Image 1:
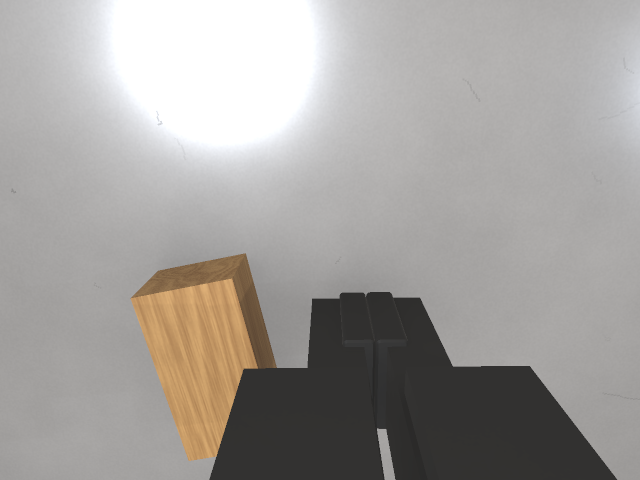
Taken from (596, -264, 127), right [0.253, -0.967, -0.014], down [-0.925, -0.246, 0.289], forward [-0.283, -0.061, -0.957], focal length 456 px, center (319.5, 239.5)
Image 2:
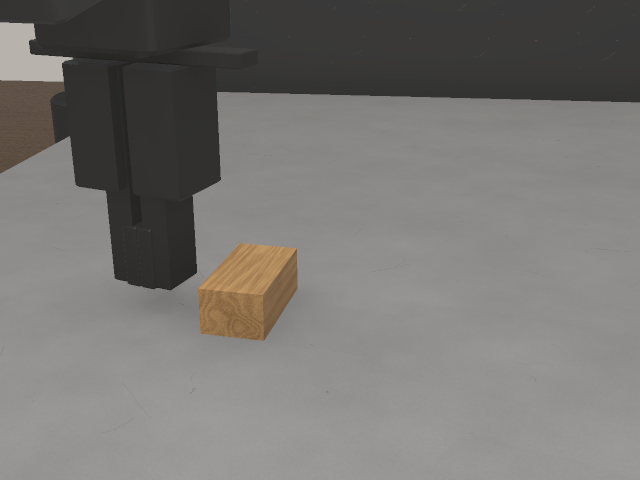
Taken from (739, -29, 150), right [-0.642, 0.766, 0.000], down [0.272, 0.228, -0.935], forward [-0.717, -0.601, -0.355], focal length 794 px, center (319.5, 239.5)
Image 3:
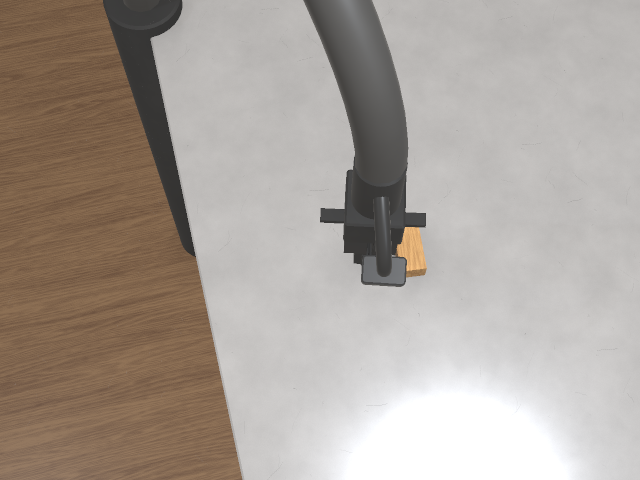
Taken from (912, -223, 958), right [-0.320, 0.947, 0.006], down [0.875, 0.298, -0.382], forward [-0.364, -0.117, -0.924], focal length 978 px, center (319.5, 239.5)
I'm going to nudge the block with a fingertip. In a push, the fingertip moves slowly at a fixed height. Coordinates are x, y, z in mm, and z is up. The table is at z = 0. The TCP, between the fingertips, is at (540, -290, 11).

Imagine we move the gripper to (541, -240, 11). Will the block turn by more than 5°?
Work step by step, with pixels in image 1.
The push goes from (365, 329) to (191, 282).
In image 1, it goes mostly left.
The center of mass is at (217, 356).
The push's line passes above the center of mass.
Pushing left, above the center of mass, turns it counterclockwise.
Answer: Yes.

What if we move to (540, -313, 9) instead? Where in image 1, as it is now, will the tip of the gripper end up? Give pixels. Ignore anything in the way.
(439, 343)

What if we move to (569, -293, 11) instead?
(404, 235)
